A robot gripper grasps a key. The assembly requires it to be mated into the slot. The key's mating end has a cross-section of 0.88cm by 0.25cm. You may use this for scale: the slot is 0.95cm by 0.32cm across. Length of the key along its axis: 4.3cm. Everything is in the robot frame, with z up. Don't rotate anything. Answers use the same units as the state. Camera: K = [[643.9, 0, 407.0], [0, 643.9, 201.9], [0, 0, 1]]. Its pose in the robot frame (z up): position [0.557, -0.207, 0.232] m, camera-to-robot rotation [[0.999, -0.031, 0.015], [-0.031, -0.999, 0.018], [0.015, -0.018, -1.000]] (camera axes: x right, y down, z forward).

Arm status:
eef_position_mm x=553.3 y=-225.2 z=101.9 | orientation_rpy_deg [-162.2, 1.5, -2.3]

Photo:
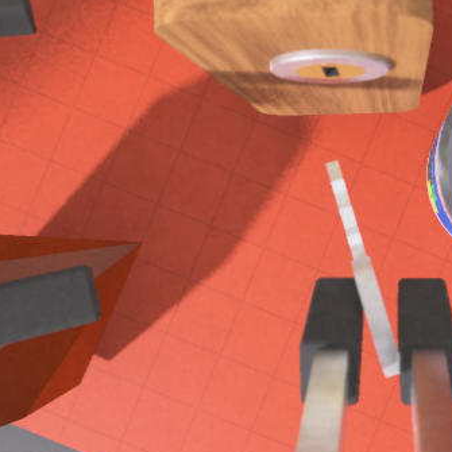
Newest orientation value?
[-162.2, 1.5, -2.3]
